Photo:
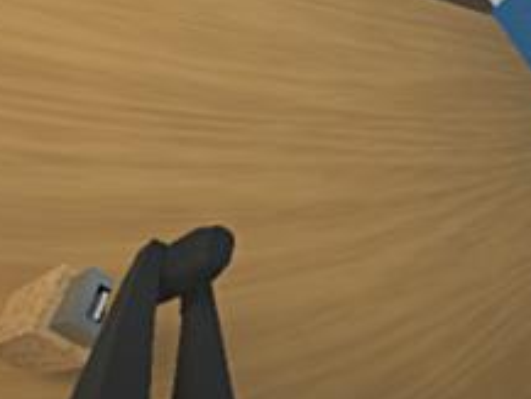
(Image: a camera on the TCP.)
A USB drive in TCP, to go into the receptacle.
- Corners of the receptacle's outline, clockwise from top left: (99, 283), (114, 291), (100, 324), (85, 316)
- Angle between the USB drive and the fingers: 72.0°
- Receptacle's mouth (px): (100, 303)
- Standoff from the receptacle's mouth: 11.3 mm
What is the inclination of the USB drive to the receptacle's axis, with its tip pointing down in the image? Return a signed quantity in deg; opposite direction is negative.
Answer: 0.0
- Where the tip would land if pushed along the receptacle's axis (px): (97, 305)
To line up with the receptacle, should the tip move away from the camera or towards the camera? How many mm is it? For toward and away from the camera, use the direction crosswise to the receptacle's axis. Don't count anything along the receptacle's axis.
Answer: 1.2 mm away
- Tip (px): (117, 296)
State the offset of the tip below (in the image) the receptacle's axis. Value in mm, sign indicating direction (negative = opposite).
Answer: 0.2
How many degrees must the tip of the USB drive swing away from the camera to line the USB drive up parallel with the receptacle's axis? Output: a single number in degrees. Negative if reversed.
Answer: 0.0
